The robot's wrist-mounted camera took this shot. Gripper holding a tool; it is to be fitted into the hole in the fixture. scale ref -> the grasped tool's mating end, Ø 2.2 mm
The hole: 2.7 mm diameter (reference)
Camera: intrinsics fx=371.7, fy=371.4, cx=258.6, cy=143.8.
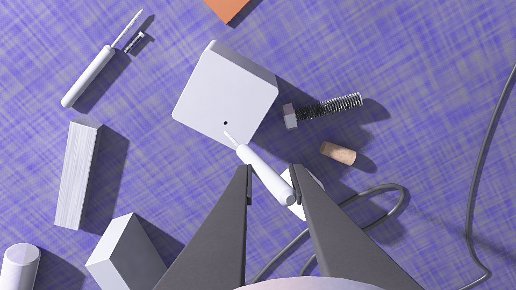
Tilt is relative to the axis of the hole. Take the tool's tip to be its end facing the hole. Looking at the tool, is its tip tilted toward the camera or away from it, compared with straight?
away
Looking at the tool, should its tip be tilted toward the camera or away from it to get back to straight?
toward
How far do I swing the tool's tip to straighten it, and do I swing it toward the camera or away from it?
7.7°, toward the camera
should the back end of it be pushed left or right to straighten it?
left
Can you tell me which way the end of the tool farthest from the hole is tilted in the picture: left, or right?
Right
